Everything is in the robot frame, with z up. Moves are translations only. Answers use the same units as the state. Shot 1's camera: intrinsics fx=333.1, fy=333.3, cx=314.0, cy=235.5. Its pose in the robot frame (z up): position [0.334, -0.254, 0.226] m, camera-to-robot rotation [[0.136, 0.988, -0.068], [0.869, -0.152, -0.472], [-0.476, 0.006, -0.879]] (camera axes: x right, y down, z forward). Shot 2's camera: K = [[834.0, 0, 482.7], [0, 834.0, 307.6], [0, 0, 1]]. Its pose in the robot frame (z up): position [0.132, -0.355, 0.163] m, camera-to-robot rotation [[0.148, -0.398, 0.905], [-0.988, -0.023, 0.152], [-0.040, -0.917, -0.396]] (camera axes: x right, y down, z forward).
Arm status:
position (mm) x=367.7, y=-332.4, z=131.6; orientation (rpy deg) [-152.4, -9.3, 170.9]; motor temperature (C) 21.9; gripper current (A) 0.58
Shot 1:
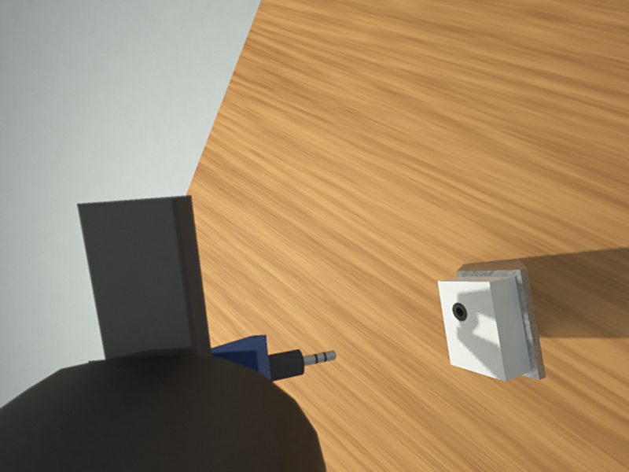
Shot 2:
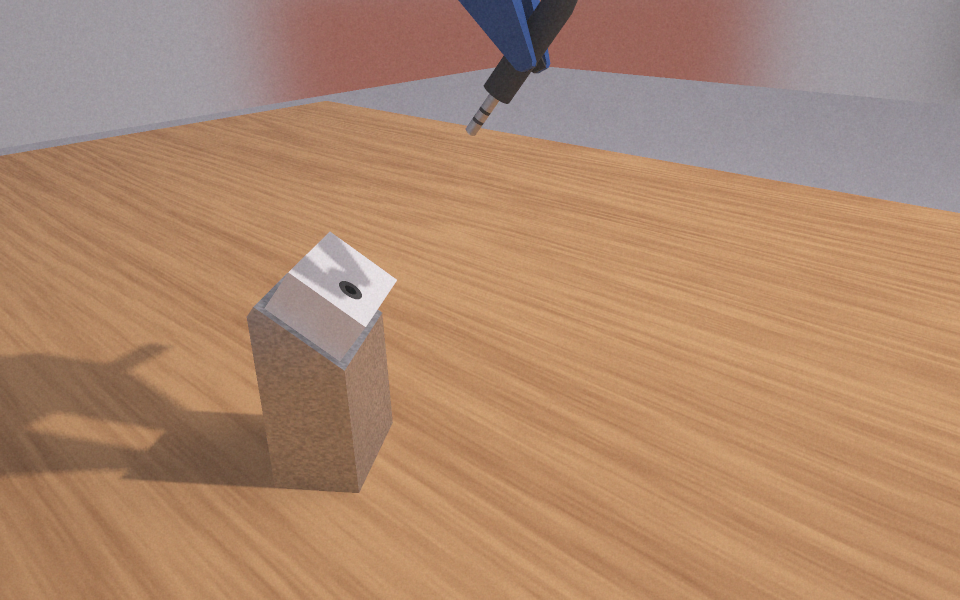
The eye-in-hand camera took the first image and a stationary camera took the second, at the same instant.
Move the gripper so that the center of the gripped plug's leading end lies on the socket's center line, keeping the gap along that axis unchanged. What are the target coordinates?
x=363.3, y=-331.3, z=132.5
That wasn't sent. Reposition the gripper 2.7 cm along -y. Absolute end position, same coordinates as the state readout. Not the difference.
x=367.7, y=-359.4, z=131.6
